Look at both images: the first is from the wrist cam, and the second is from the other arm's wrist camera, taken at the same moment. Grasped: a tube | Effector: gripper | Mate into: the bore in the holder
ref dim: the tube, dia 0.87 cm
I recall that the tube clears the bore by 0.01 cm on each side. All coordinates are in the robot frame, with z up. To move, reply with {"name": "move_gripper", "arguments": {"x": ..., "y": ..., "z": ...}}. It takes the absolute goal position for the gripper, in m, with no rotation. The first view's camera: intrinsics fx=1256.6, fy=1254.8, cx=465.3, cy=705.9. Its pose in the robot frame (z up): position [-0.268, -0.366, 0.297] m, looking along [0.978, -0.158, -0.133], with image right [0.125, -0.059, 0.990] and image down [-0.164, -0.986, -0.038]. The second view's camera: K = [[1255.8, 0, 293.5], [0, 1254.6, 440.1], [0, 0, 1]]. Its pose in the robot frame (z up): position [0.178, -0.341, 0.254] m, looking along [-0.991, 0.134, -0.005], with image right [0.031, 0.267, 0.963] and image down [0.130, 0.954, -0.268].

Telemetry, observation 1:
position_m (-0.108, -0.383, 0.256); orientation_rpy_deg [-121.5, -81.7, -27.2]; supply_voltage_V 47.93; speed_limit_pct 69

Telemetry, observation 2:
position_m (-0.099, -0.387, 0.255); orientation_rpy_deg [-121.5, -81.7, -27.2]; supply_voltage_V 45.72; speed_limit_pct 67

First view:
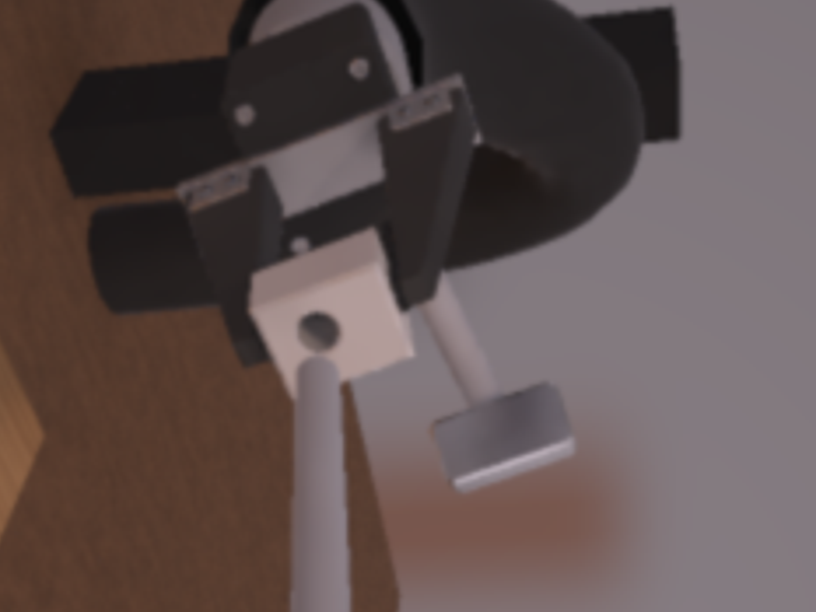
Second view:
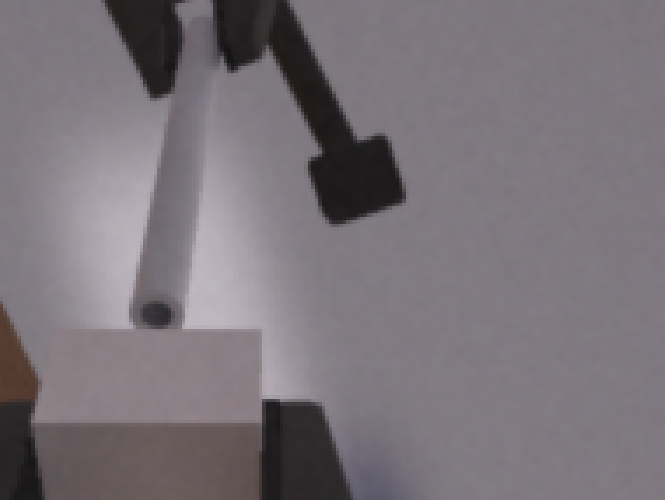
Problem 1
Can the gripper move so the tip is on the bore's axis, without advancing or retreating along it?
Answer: {"name": "move_gripper", "arguments": {"x": -0.099, "y": -0.387, "z": 0.255}}
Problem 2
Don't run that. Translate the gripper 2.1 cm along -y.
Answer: {"name": "move_gripper", "arguments": {"x": -0.099, "y": -0.408, "z": 0.255}}
